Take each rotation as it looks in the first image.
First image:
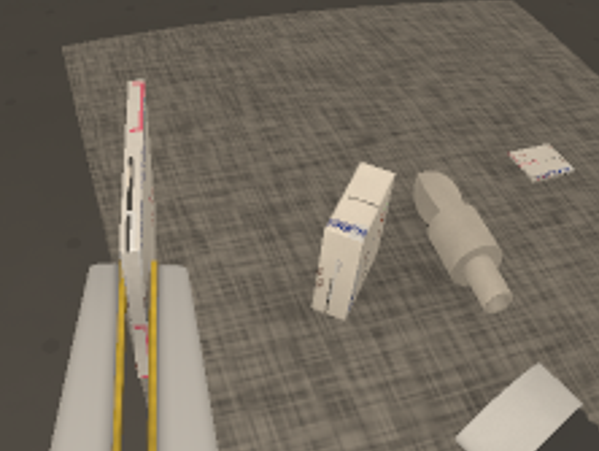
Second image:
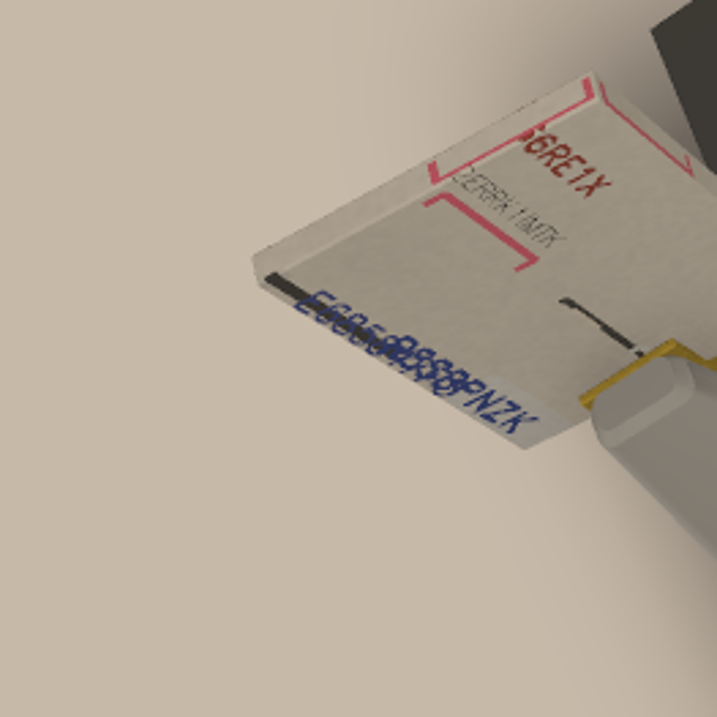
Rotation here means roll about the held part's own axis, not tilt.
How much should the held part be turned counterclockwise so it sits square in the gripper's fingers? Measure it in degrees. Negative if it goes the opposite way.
-5.4
